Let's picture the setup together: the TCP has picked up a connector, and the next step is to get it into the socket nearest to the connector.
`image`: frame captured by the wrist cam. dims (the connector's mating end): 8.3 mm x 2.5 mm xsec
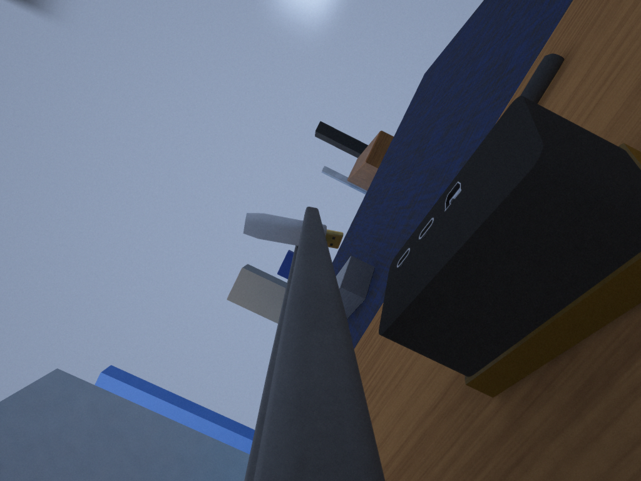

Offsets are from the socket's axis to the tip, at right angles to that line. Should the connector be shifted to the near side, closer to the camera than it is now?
No
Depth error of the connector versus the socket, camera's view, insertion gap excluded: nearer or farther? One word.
nearer
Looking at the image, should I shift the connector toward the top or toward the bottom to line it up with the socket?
Shift it toward the top of the image.
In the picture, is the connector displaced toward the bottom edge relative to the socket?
Yes
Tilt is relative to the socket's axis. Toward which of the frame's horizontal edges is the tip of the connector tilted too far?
Toward the top edge
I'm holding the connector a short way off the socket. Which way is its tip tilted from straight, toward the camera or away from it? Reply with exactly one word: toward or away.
away
